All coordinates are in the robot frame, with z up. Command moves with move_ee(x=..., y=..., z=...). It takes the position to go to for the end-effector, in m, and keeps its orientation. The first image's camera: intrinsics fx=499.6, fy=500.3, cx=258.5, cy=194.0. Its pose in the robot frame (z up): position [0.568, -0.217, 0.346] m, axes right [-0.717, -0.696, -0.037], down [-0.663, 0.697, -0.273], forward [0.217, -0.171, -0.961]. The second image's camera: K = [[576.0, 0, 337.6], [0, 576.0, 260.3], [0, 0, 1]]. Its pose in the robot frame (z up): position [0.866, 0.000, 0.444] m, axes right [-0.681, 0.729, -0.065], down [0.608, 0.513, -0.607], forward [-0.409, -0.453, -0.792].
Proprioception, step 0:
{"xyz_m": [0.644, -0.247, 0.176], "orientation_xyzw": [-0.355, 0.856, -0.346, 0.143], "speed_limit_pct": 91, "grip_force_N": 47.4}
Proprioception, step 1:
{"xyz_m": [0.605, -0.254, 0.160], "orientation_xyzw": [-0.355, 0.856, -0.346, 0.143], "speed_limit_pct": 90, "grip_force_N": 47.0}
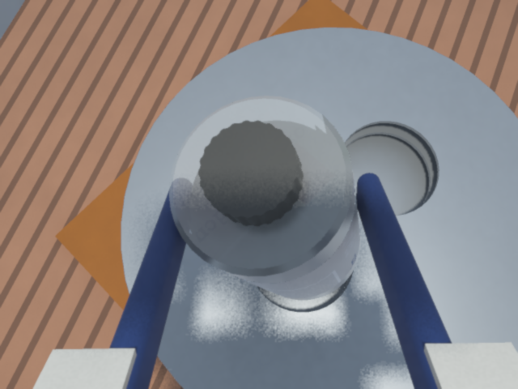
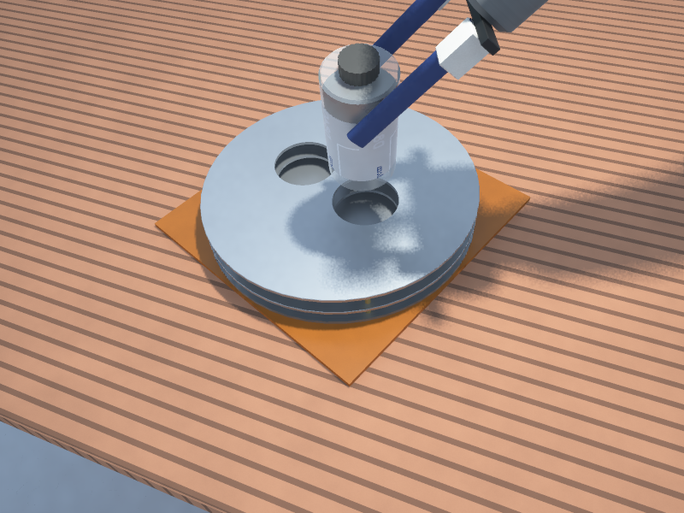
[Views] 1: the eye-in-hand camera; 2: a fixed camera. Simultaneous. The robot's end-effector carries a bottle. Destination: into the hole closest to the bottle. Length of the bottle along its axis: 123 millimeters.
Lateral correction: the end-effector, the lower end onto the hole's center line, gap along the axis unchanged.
move_ee(x=0.603, y=-0.254, z=0.160)
